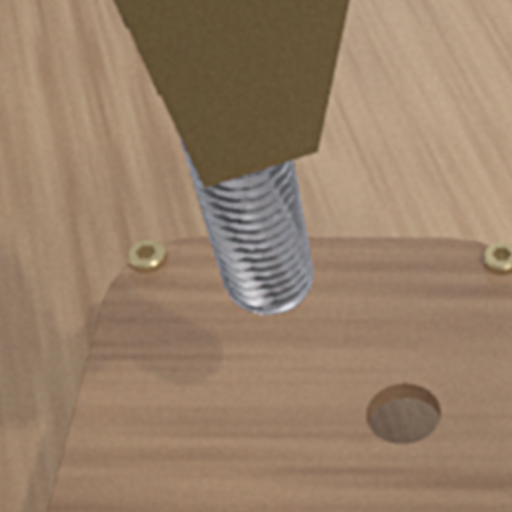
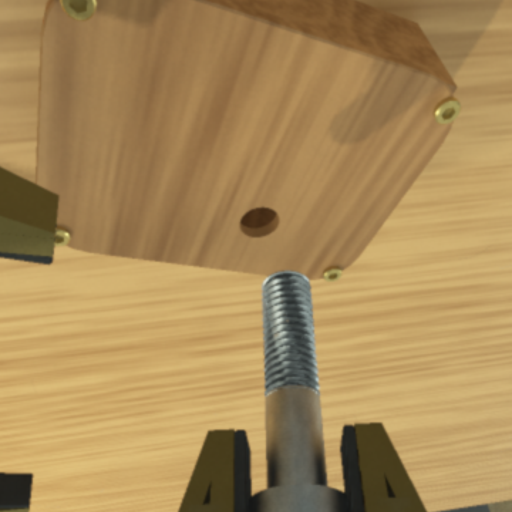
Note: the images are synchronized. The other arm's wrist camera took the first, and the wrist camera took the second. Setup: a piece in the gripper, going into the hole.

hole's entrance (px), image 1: (403, 413)
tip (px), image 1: (269, 279)
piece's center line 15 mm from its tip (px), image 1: (248, 192)
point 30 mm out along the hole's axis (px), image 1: (387, 261)
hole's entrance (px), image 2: (259, 222)
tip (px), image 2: (286, 285)
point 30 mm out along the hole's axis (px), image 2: (281, 316)
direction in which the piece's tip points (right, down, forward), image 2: [-0.01, -0.85, 0.53]
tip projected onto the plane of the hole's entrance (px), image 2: (260, 179)
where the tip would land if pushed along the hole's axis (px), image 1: (308, 441)
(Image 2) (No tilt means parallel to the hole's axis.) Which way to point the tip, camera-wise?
Toward the camera.
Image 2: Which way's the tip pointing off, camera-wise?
Away from the camera.
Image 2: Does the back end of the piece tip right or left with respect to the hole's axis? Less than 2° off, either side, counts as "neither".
left
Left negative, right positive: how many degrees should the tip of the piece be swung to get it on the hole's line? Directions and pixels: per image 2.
-8°
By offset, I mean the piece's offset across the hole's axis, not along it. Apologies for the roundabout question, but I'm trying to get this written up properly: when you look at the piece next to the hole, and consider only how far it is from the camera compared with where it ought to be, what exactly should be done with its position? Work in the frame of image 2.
Move it farther from the camera
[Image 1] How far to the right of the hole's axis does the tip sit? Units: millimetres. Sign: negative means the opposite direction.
-13
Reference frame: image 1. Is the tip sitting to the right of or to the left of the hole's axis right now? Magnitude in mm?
left, 13 mm
